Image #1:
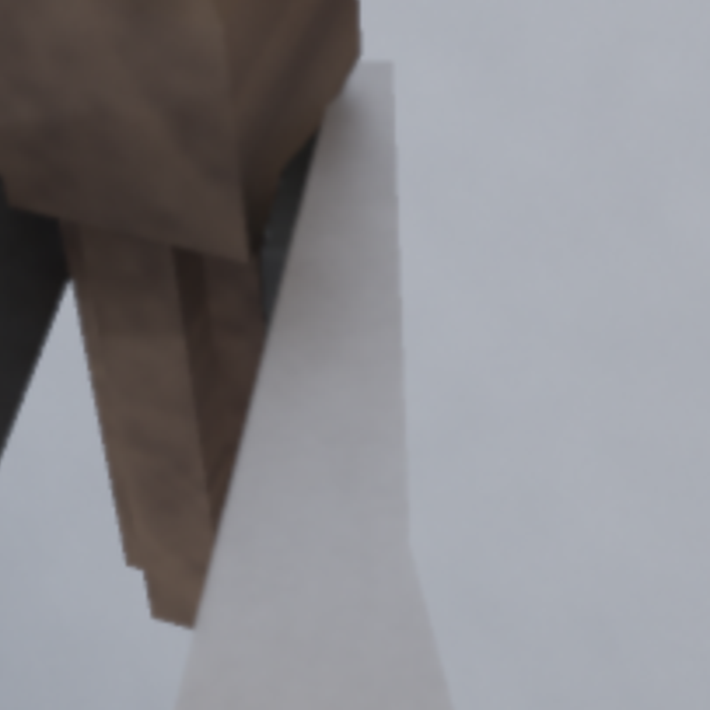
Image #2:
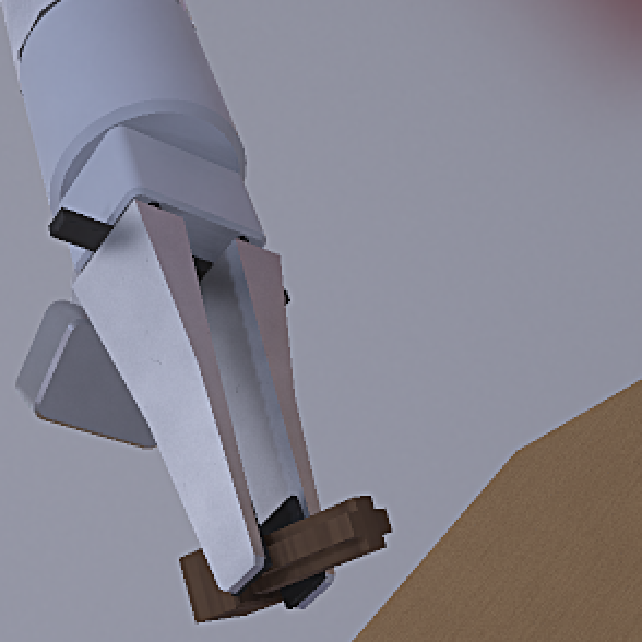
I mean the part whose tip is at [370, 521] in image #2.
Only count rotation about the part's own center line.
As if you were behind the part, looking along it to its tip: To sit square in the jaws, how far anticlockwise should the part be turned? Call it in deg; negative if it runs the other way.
17

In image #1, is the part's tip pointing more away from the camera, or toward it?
Away
